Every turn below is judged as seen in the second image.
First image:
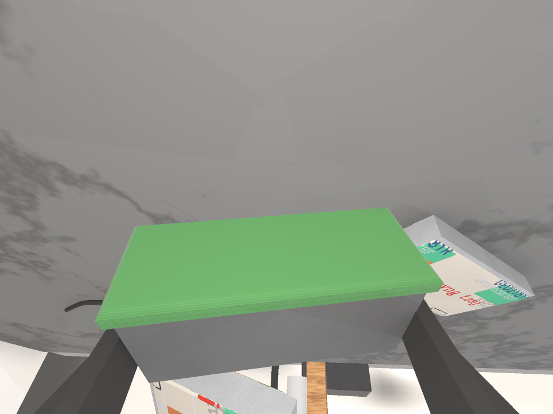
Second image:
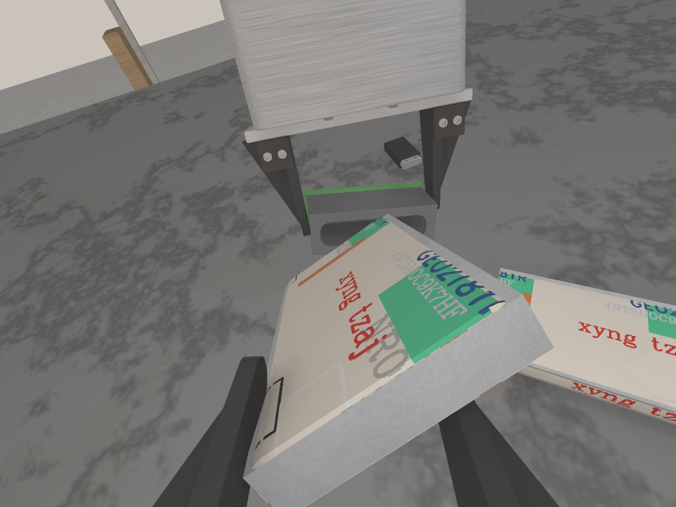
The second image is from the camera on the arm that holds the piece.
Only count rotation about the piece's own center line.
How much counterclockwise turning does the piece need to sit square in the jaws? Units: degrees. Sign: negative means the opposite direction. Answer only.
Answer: -33
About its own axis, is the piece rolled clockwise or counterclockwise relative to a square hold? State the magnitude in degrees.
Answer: Counterclockwise, 33°
